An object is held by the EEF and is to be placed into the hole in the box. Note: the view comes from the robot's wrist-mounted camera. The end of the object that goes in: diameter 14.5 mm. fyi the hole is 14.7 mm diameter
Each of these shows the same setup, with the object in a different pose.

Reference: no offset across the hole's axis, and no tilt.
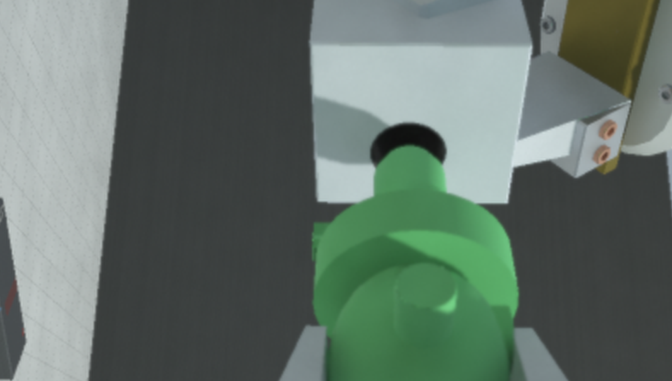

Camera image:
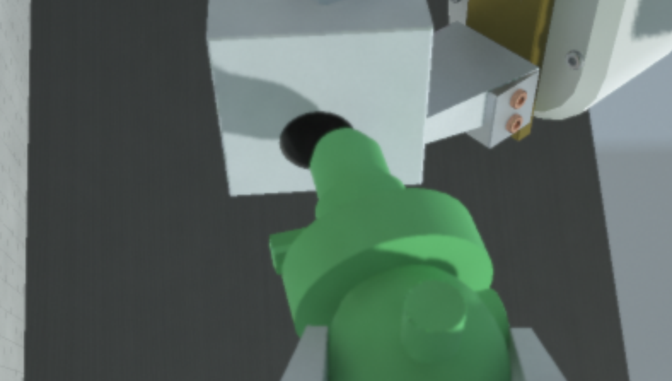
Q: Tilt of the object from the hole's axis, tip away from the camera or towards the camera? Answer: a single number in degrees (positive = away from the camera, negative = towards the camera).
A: -6

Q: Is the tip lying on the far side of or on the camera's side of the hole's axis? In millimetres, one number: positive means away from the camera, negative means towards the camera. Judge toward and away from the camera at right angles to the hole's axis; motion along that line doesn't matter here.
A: -4

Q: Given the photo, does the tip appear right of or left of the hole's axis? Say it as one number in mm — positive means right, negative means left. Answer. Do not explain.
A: +5
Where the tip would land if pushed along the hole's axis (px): [338, 126]
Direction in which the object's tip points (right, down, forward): [-0.26, -0.75, 0.61]
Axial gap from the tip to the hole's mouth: 7 mm

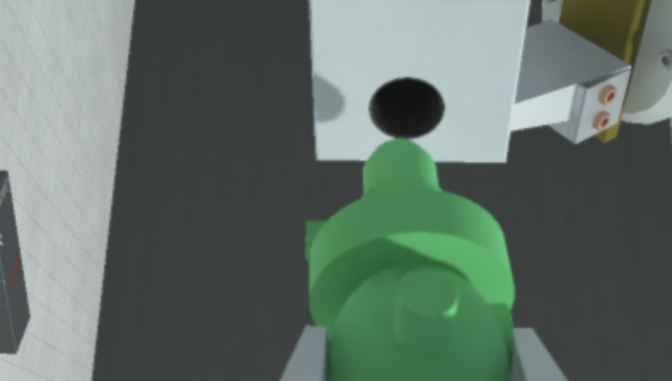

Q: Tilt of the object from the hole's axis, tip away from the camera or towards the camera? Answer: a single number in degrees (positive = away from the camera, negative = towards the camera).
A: -3

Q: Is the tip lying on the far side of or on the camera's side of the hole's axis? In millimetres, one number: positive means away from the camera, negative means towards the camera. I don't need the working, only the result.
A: +4

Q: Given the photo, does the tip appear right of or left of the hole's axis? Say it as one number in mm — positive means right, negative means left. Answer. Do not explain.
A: -2
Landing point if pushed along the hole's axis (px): [397, 124]
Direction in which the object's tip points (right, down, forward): [-0.03, -0.71, 0.71]
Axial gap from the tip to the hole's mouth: 12 mm

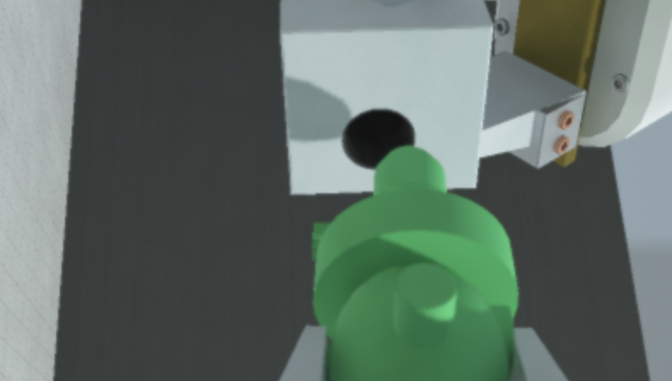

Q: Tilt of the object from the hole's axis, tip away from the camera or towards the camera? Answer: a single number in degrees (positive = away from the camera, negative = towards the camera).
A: -3

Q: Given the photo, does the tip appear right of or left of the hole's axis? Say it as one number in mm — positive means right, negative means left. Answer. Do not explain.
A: +5
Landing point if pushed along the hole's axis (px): [403, 136]
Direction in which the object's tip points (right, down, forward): [0.01, -0.67, 0.74]
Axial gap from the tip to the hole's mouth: 11 mm

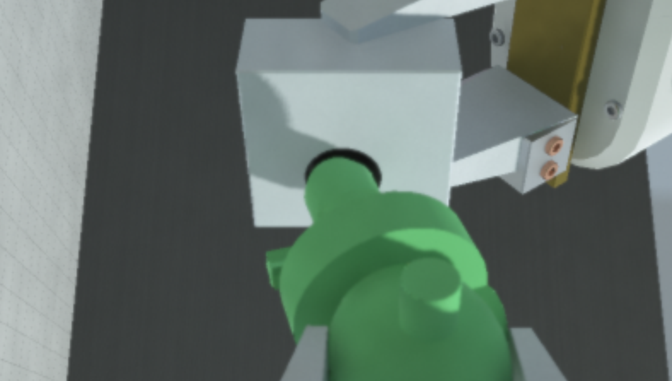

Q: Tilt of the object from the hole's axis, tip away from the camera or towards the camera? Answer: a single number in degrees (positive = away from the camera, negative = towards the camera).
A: +4

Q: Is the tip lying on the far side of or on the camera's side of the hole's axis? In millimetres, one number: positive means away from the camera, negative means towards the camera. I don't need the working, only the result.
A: -1

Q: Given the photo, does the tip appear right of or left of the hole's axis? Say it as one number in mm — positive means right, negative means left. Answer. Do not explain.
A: -2
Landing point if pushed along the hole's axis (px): [333, 173]
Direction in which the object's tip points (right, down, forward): [-0.30, -0.62, 0.73]
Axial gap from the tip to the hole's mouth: 2 mm

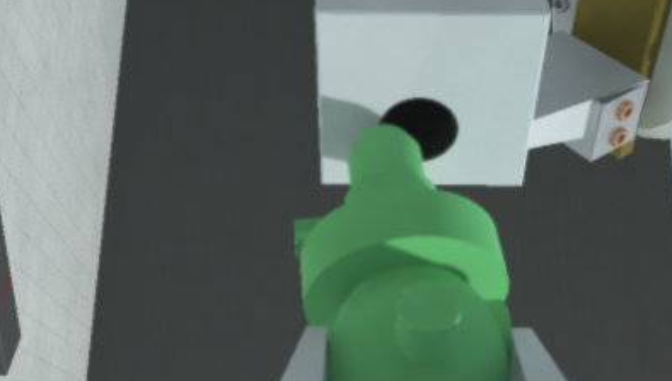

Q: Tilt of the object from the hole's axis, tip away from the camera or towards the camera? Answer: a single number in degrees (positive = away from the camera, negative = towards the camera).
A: -8

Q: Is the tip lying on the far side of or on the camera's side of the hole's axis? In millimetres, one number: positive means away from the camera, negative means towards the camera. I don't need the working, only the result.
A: +2

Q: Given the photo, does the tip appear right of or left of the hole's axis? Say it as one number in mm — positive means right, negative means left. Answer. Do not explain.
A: -7
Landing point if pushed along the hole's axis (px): [381, 140]
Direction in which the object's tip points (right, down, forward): [-0.10, -0.77, 0.63]
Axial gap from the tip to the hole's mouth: 1 mm

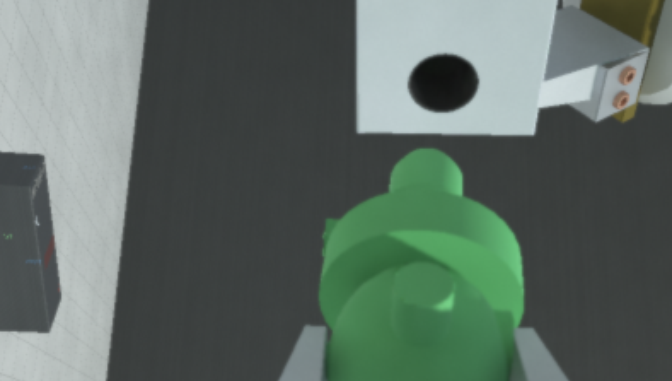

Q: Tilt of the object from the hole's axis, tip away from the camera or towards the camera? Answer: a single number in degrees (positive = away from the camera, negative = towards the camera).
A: +1

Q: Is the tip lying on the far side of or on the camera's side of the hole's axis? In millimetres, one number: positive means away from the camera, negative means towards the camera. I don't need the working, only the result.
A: +3

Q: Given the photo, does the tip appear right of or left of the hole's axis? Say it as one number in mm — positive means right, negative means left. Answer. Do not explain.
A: -5
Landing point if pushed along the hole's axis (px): [423, 95]
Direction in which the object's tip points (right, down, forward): [0.09, -0.66, 0.74]
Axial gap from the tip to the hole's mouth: 26 mm
